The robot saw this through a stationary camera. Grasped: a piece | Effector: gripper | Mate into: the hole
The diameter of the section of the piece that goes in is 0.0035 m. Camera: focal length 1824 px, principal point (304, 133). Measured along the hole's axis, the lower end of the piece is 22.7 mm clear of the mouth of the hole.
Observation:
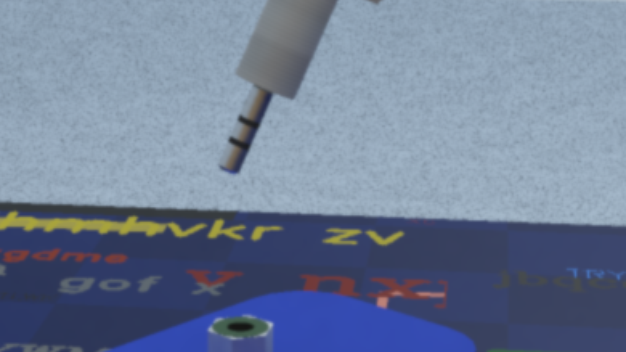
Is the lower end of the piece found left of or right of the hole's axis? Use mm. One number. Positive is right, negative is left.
-2.0
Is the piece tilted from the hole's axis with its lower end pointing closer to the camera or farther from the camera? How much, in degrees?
8° closer
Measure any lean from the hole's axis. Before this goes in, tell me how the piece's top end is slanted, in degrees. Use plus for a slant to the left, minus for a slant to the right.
-24°
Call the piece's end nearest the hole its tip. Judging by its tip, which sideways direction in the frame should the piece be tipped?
Right
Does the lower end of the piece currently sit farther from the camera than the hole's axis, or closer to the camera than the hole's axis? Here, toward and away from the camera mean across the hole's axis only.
farther
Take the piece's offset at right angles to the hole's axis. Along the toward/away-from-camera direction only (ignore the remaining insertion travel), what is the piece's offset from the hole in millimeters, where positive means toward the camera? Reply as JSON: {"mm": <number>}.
{"mm": -6.2}
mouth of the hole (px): (240, 327)
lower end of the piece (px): (227, 171)
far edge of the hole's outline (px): (240, 322)
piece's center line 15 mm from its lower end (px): (267, 80)
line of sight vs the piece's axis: 83°
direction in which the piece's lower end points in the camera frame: [-0.40, 0.91, 0.08]
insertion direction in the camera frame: [-0.01, 0.97, 0.25]
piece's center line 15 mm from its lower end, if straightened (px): (227, 74)
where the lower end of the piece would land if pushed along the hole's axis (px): (227, 312)
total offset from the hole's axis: 6.5 mm
